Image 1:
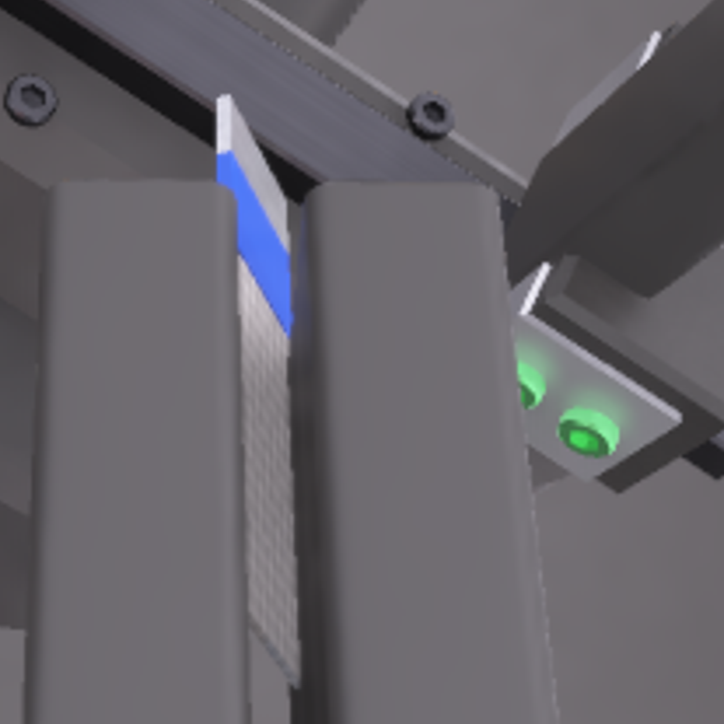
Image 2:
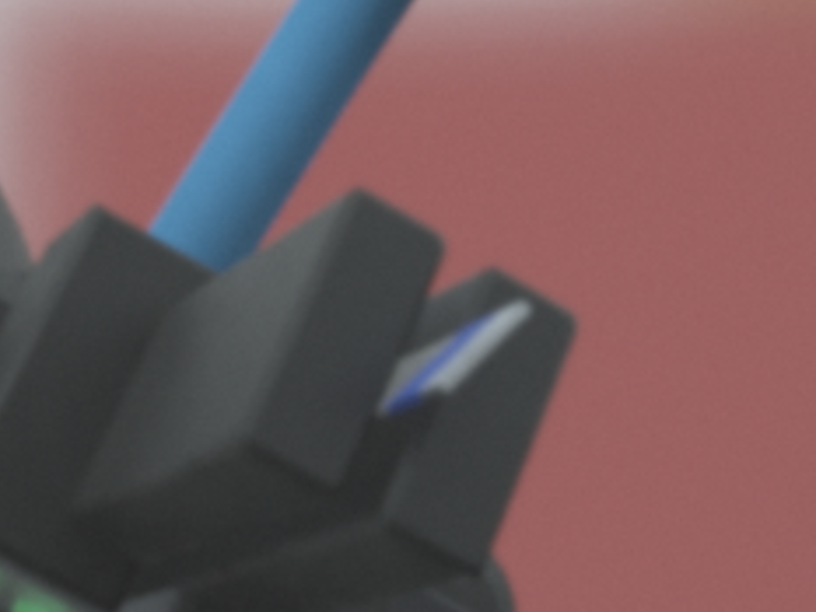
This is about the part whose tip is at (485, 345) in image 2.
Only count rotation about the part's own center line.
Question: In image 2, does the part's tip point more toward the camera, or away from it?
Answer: toward
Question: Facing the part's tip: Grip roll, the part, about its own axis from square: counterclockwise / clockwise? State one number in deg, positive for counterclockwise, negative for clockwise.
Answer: -22
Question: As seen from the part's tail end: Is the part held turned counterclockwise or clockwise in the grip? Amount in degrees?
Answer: counterclockwise, 22°
